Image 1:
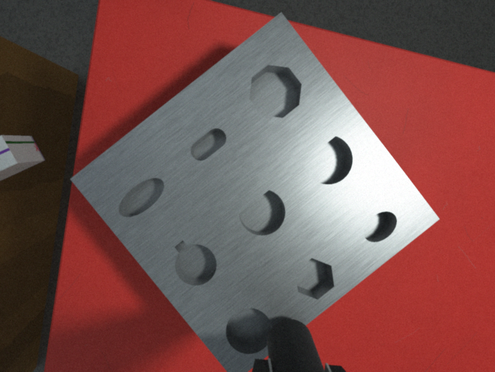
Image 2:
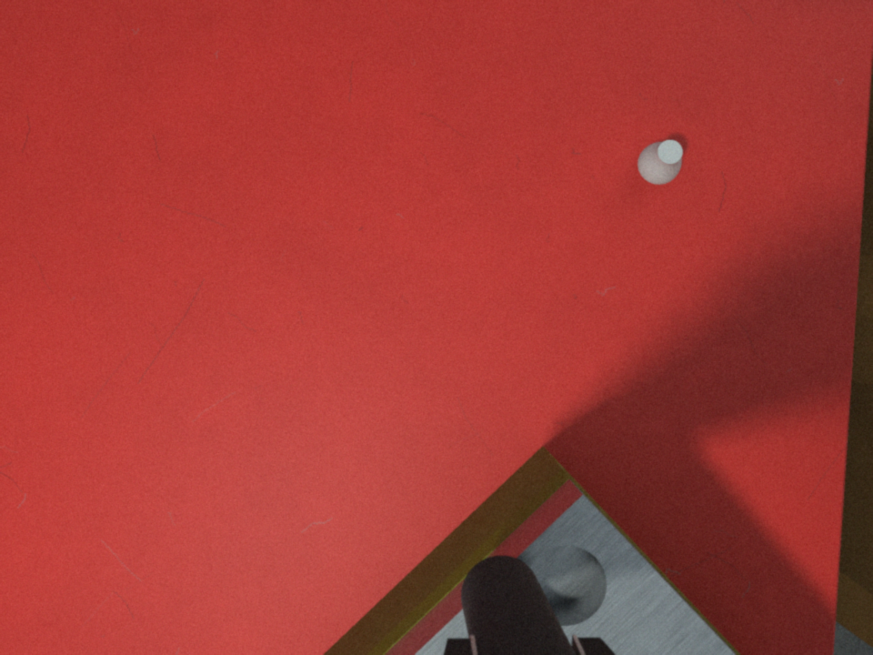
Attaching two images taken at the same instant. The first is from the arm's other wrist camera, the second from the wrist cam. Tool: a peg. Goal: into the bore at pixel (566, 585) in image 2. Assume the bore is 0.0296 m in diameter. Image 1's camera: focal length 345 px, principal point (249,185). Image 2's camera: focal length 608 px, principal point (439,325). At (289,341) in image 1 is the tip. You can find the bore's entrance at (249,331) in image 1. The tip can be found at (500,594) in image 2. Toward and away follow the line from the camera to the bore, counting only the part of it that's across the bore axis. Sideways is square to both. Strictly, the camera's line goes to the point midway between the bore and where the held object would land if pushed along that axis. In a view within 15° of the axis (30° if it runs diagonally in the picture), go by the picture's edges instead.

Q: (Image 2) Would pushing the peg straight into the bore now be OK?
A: Not yet. Swing the peg's tail end 2° left, pivoting on its tip. Shift the peg 22.9 mm right and 9.9 mm to the far side. Then push it straight in.
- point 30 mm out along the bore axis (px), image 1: (250,355)
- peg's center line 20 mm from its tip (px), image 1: (293,358)
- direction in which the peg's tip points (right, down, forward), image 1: [0.01, -0.03, 1.00]
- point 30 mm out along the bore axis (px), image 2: (588,629)
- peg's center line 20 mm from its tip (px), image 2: (510,624)
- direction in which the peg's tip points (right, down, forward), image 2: [-0.07, -0.03, 1.00]
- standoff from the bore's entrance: 7.9 mm
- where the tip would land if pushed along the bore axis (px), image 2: (497,584)
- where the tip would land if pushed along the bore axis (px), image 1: (287,335)
